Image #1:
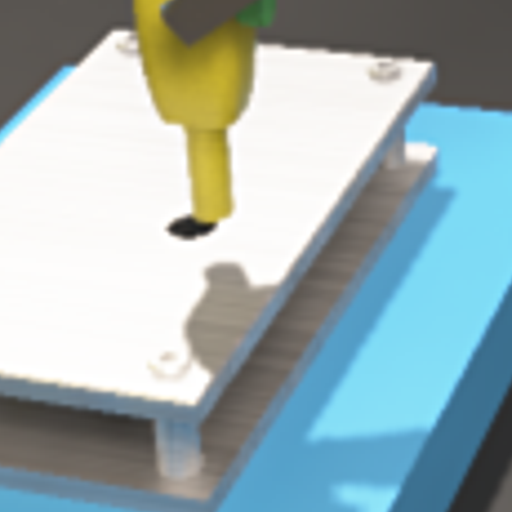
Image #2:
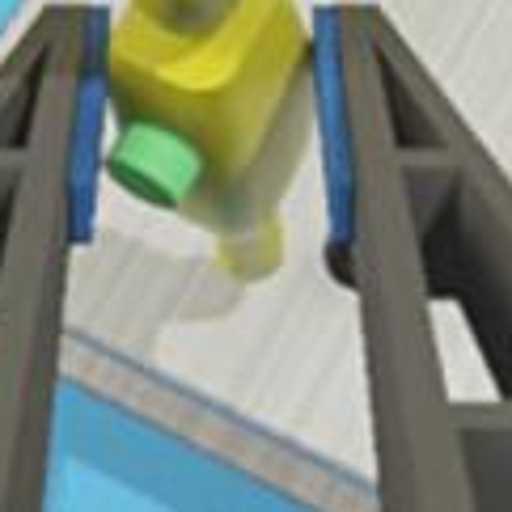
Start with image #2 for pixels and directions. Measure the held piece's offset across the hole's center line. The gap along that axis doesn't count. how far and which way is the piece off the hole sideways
8 mm left

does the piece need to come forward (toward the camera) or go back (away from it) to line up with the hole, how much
back, 1 mm
